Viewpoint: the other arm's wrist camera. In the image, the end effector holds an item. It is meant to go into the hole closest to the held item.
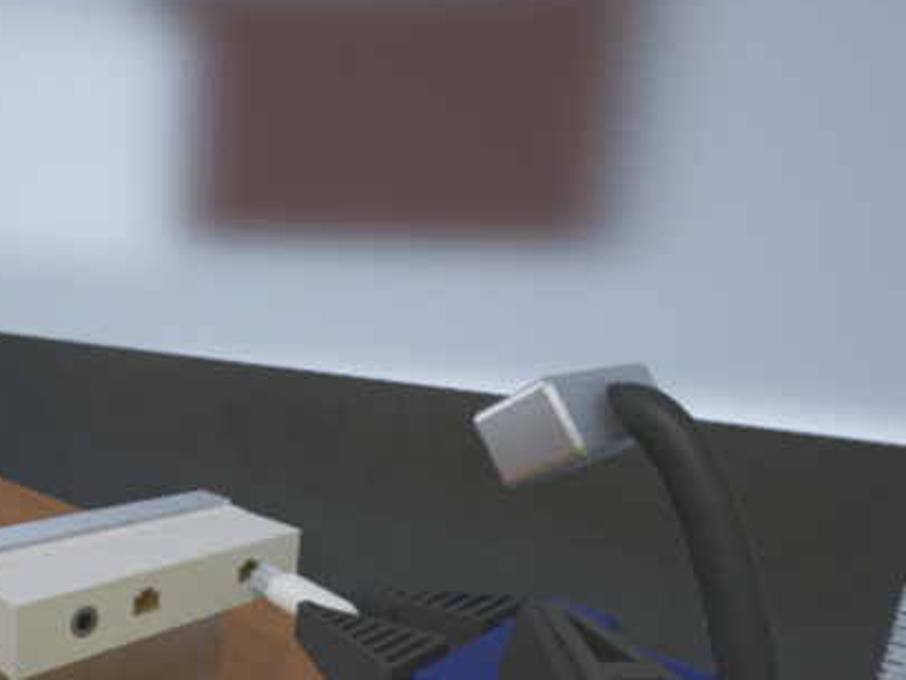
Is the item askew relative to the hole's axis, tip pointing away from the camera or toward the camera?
away
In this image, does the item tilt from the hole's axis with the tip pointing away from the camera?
yes
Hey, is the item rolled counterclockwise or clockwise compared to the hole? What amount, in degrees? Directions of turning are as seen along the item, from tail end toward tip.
Unclear from this view: somewhere between 12 degrees clockwise and 20 degrees counterclockwise. I'd look again from closer, or from another side.
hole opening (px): (248, 572)
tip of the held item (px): (261, 575)
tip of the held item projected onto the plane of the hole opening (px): (251, 571)
